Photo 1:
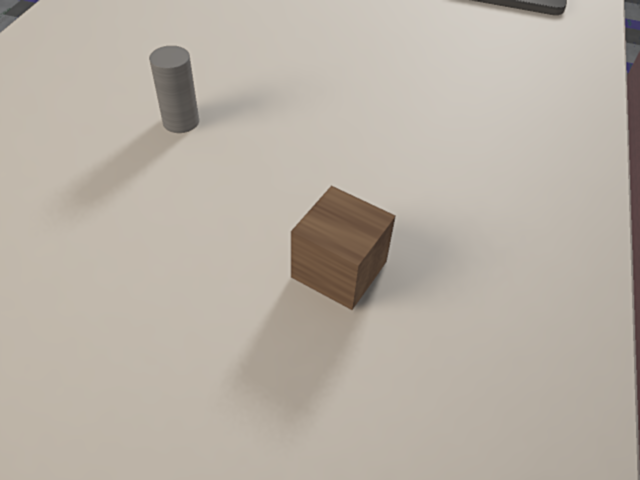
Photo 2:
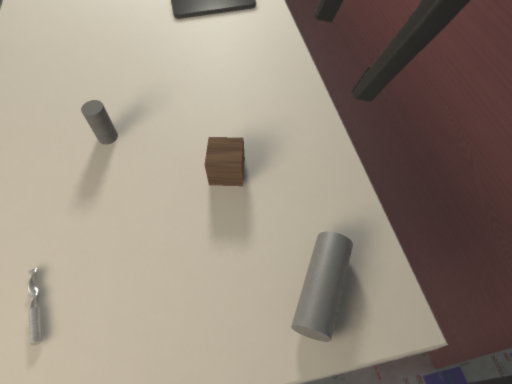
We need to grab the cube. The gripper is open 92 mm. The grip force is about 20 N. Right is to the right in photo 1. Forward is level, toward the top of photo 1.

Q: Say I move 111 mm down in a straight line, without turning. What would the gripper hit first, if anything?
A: Nothing
